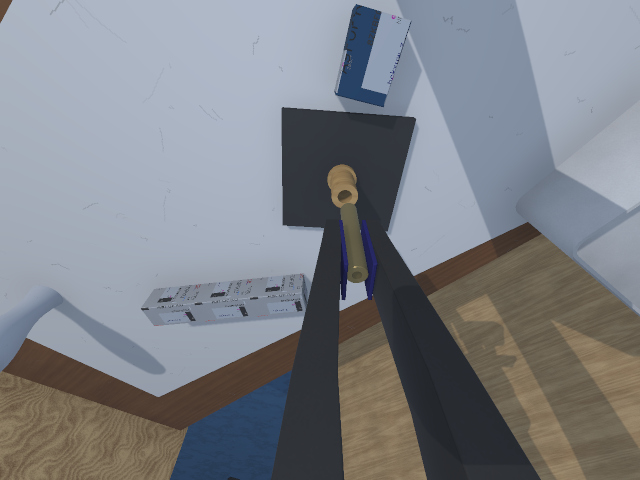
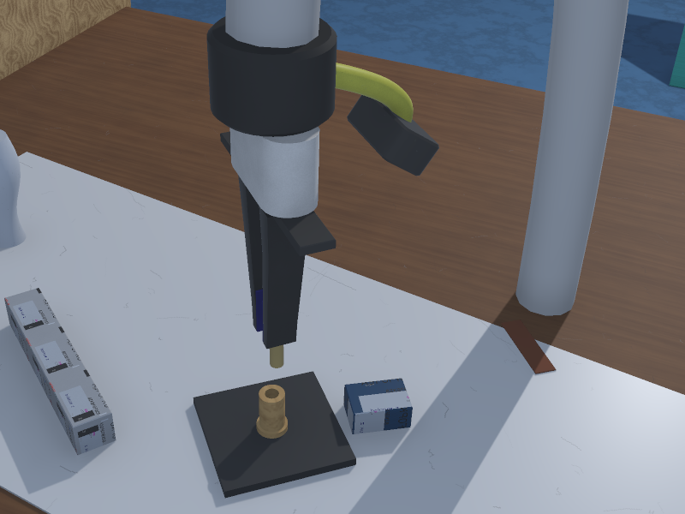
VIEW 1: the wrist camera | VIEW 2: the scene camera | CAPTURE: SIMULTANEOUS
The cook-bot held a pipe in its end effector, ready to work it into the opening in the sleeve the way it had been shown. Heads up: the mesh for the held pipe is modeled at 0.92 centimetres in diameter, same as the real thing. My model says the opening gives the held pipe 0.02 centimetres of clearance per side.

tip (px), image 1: (348, 210)
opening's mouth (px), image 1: (344, 196)
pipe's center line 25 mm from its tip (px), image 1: (351, 234)
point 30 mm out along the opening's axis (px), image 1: (348, 219)
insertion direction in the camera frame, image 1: [0.00, -0.57, 0.82]
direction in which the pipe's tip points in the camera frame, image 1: [0.02, -0.57, 0.82]
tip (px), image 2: (276, 363)
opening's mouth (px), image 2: (271, 393)
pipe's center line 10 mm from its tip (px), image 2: (276, 352)
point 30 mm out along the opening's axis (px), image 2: (271, 360)
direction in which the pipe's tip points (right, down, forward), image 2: [-0.03, 0.83, 0.56]
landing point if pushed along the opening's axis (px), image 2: (277, 392)
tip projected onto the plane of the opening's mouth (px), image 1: (345, 191)

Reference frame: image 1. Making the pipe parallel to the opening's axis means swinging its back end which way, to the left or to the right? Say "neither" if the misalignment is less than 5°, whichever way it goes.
neither
